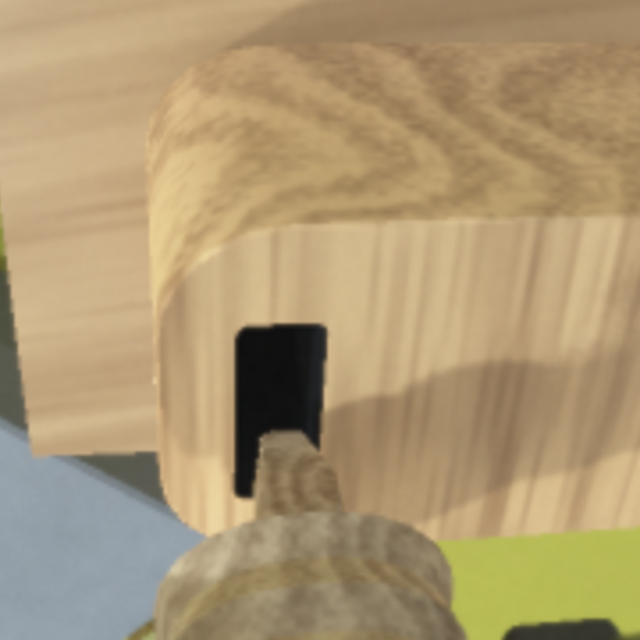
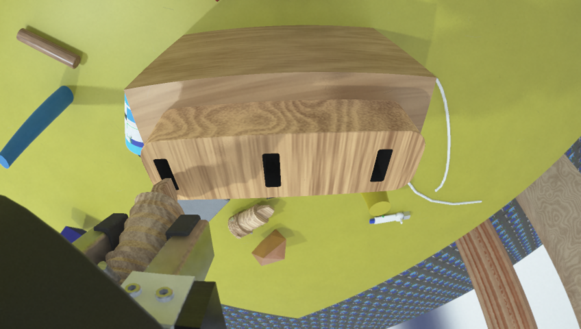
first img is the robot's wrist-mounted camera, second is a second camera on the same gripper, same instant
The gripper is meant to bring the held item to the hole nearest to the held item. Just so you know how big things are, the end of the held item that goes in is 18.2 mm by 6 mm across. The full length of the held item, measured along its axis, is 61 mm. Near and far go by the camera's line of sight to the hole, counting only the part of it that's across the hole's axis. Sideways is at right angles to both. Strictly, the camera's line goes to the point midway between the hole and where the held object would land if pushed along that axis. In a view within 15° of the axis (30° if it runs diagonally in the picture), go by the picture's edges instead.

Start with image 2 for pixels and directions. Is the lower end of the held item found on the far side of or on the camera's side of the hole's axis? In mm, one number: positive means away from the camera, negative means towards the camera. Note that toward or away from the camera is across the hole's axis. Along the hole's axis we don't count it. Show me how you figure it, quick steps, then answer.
Image 2: leading end at x=170, y=186, hole at x=166, y=175
Image 1: leading end at x=280, y=475, hole at x=278, y=416
Let g be the gap along the axis, d the offset away from image 2's camera, and s the offset to the right in image 2
s ≈ 3.7 mm
In image 2 it looks 3.7 mm out along the axis: 0.75 g + 0.66 d - 0.01 s = 3.7
In image 1 it looks -0.4 mm across the axis (right is positive): -0.65 d + 0.76 s = -0.4
Solving: g = 0.6 mm, d = 4.9 mm
So: +4.9

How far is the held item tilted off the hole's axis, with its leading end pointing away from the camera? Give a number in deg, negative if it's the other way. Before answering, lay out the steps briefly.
Leading end at x=170, y=186
30 mm back along its center line: x=152, y=241
If it were straight, that would be at x=152, y=242
The difference has a component of 0.8 px towards the camera
At about 1.16 px/mm, that's 0.8 / 1.16 = 0.7 mm
Its rear end leans asin(0.7 / 30) = 1° that way, so its leading end points away from the camera
So: +1

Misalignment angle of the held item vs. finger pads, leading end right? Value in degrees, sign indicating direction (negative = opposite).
0
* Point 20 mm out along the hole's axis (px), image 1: x=305, y=619
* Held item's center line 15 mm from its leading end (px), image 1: x=300, y=619
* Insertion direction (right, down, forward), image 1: [-0.05, -0.67, 0.74]
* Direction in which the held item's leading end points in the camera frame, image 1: [-0.05, -0.65, 0.76]
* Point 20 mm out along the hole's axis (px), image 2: x=153, y=210
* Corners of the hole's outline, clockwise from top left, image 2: x=152, y=159, x=166, y=158, x=179, y=190, x=166, y=190
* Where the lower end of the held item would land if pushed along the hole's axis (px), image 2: x=171, y=185
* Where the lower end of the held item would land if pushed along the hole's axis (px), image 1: x=280, y=469
